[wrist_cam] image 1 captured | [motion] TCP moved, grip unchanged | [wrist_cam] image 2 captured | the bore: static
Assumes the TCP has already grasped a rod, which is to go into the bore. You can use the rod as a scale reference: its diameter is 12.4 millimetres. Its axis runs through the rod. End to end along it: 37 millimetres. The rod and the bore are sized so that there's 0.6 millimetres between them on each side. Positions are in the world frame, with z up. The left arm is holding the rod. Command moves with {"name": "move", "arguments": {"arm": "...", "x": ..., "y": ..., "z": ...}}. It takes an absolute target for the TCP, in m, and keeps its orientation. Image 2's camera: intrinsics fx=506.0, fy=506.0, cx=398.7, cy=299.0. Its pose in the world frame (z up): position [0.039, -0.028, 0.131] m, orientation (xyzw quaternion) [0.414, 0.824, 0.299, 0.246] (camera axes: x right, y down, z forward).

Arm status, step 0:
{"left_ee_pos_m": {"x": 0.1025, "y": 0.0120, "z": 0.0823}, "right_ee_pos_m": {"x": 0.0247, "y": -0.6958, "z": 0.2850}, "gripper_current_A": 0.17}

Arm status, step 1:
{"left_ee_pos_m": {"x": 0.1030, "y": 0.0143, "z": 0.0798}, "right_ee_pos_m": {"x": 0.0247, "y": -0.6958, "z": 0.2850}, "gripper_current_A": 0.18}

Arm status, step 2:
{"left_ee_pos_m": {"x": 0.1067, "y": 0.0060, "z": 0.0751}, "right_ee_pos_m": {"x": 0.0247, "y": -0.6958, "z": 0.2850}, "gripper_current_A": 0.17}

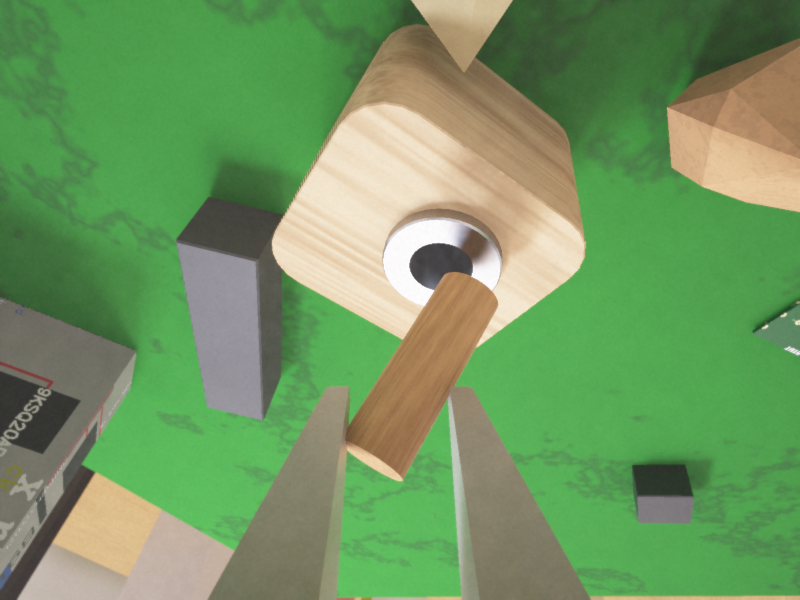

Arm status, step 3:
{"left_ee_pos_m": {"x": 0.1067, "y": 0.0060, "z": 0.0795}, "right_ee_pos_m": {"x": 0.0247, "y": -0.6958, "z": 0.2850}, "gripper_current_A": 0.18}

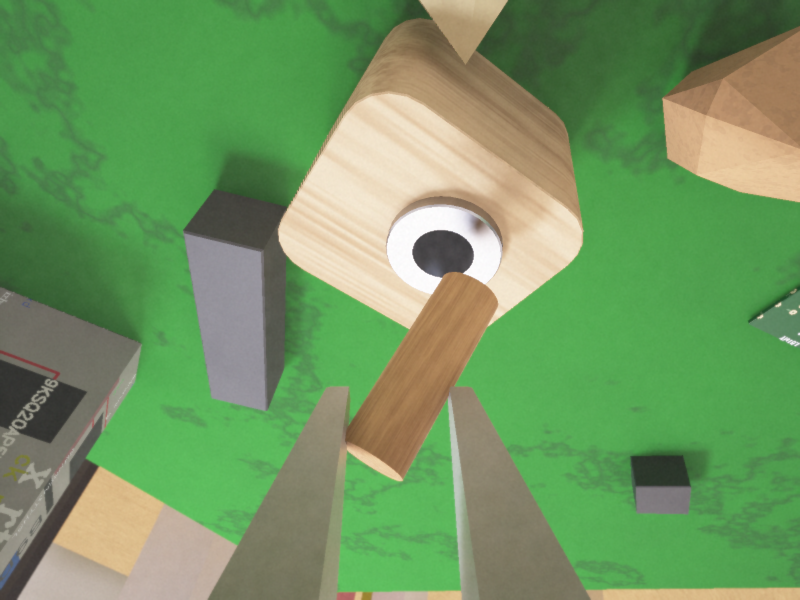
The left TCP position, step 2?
{"x": 0.1067, "y": 0.0060, "z": 0.0751}
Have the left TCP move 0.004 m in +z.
{"name": "move", "arguments": {"arm": "left", "x": 0.1067, "y": 0.0060, "z": 0.0835}}
